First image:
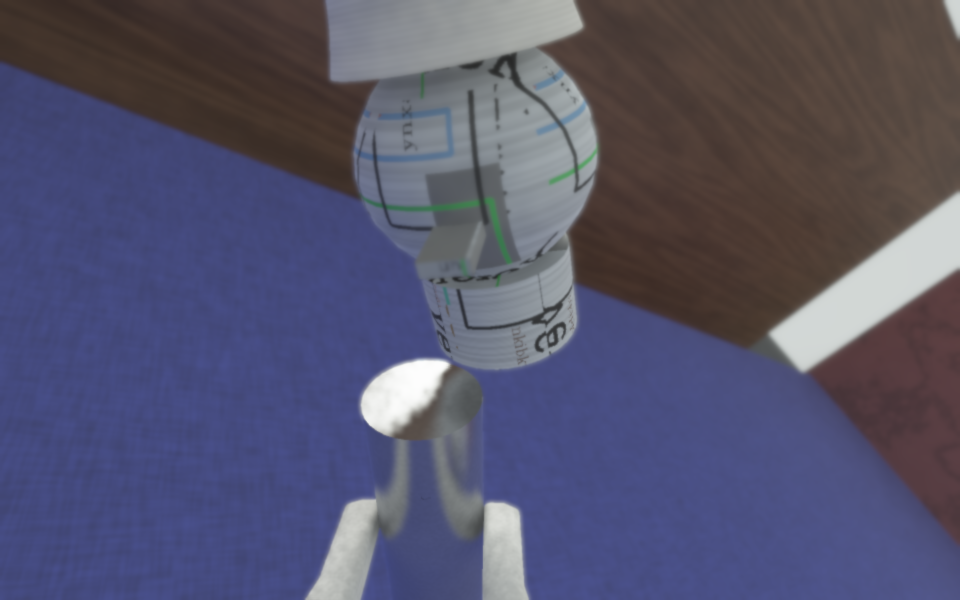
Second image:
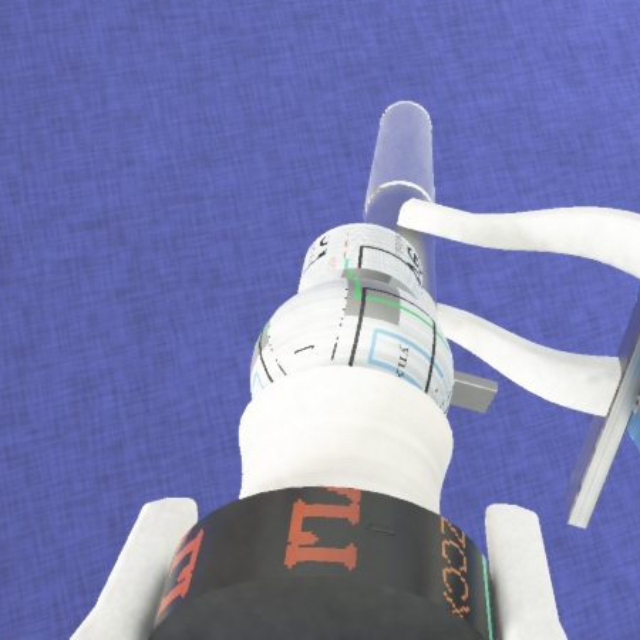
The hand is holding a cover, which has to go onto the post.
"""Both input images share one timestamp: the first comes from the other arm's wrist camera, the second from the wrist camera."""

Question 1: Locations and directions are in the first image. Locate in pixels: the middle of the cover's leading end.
x=506, y=325

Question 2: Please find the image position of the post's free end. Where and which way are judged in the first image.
x=422, y=396

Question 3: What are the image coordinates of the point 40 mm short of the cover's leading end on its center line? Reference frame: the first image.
x=461, y=85

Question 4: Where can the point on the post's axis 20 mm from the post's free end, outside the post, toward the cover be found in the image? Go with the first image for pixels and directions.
x=413, y=292

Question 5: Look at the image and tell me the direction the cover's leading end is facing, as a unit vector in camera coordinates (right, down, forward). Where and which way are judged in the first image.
[0.18, 0.84, 0.51]

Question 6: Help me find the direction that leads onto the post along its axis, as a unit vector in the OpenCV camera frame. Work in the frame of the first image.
[0.01, 0.88, 0.48]

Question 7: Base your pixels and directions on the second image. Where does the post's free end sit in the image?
x=392, y=317

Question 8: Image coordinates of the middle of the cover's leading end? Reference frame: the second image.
x=362, y=272

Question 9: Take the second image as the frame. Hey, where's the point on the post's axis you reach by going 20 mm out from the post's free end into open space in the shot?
x=388, y=368

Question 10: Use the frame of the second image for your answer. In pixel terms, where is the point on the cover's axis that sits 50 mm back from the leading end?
x=343, y=475

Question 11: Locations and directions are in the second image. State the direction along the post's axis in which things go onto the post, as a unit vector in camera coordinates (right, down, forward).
[0.03, -0.37, 0.93]

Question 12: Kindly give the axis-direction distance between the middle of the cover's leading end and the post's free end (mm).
8.7 mm

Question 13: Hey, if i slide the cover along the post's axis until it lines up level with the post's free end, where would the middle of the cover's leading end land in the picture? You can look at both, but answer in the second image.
x=365, y=253

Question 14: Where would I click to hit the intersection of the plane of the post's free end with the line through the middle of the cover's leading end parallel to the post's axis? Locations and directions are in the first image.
x=505, y=365

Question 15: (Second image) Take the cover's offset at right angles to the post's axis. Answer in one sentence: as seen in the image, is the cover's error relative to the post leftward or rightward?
Its error is leftward.

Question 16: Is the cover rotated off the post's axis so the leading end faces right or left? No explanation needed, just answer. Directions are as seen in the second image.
Left

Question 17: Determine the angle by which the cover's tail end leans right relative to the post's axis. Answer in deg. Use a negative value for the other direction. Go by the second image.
2

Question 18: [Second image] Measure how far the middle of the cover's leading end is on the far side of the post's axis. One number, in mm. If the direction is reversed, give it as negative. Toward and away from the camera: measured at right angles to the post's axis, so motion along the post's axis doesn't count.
-15.1

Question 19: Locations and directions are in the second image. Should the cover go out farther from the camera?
Yes

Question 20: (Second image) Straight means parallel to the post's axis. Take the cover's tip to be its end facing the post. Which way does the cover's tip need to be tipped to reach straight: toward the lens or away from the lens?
Away from the lens, by 10°.

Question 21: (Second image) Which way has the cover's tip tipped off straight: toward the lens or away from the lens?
Toward the lens, by 10°.

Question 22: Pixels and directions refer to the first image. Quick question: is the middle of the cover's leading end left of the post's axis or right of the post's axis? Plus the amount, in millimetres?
Right, 14.8 mm

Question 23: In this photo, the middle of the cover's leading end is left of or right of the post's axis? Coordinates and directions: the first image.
Right

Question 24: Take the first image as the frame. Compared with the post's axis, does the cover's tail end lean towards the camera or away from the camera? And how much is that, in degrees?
Towards, 2°

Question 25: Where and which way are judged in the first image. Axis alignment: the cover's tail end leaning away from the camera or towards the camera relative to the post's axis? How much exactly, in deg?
Towards, 2°
